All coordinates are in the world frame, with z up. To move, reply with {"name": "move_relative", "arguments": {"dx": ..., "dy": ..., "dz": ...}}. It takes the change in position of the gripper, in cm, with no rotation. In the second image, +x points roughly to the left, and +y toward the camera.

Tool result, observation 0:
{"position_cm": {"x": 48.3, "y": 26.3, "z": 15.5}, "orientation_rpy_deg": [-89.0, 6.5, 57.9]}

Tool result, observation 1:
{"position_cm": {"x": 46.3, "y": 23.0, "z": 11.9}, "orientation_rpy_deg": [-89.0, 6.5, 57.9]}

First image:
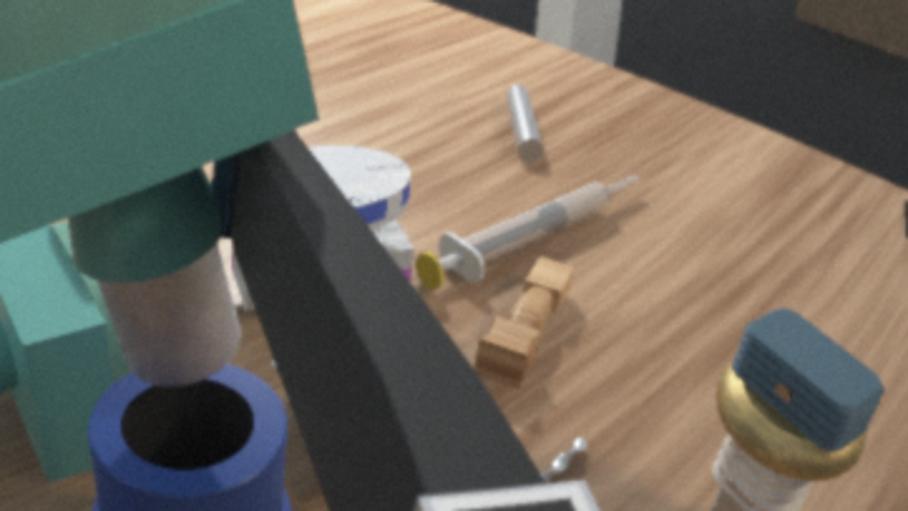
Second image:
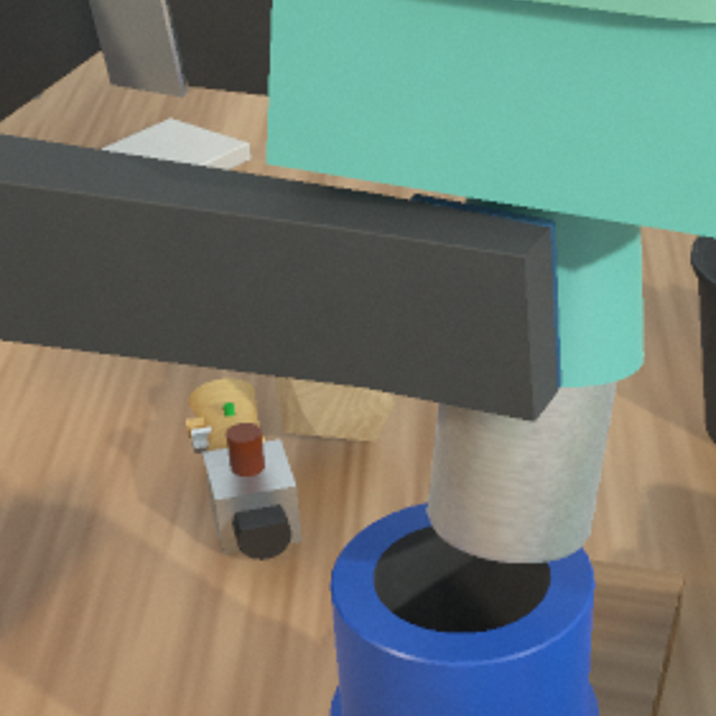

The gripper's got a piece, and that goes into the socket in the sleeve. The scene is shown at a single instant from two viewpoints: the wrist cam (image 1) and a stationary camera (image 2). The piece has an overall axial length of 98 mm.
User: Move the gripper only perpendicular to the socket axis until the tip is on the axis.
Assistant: {"name": "move_relative", "arguments": {"dx": 0.6, "dy": -0.5, "dz": 0.0}}
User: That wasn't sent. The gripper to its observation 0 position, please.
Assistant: {"name": "move_relative", "arguments": {"dx": 2.0, "dy": 3.3, "dz": 3.6}}
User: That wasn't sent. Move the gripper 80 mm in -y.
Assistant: {"name": "move_relative", "arguments": {"dx": 0.0, "dy": -8.0, "dz": 0.0}}
